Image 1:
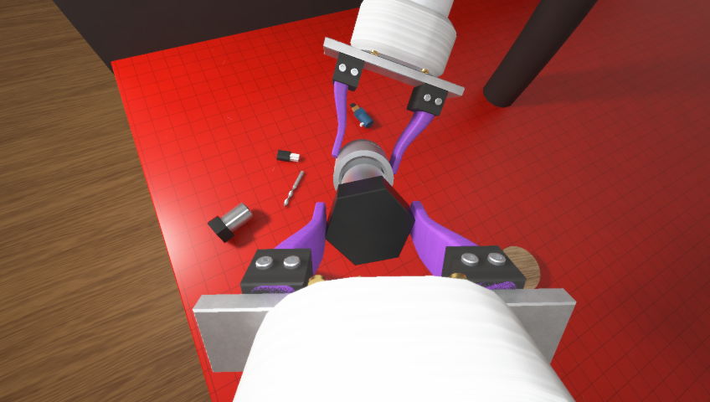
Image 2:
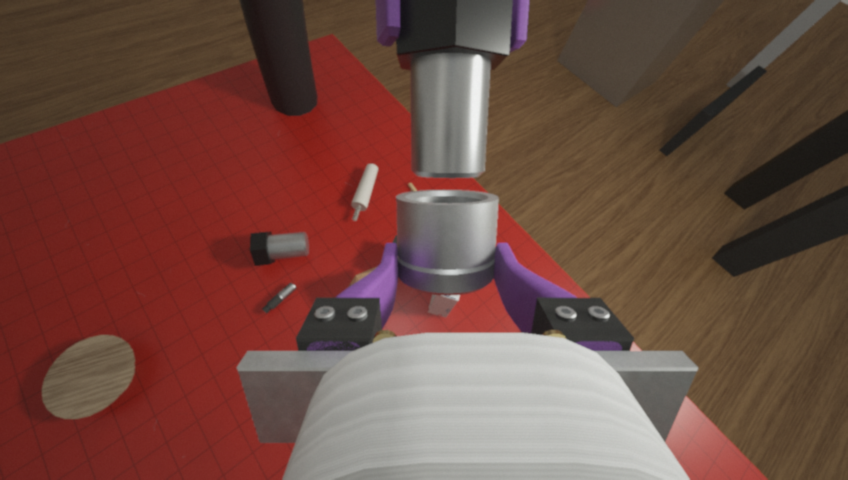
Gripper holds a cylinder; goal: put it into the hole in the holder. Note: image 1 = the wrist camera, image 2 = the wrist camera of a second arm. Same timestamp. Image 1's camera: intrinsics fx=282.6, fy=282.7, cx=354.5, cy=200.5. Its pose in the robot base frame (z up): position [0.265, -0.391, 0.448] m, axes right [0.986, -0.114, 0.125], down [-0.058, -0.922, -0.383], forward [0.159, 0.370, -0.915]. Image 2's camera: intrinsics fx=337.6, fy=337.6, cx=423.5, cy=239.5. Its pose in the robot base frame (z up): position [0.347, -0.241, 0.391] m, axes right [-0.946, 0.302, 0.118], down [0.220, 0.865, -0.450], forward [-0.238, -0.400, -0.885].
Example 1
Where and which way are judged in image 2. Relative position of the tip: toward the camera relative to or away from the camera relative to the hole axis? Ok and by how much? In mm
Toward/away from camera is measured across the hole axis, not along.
0.0 mm
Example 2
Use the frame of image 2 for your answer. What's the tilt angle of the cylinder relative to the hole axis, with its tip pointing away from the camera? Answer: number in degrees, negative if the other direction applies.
0
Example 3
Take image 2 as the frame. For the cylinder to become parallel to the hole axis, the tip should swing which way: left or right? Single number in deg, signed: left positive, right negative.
0
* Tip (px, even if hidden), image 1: (363, 184)
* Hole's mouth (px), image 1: (363, 179)
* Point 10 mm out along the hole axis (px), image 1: (364, 185)
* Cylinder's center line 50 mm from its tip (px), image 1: (368, 222)
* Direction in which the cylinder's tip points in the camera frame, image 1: [-0.02, -0.42, 0.91]
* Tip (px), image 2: (447, 175)
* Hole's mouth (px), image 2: (446, 196)
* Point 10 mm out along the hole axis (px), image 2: (447, 171)
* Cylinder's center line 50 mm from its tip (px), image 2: (451, 33)
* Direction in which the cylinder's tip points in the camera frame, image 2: [-0.01, 0.96, 0.27]
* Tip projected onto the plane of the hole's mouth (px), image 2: (447, 196)
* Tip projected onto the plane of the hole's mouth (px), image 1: (363, 179)
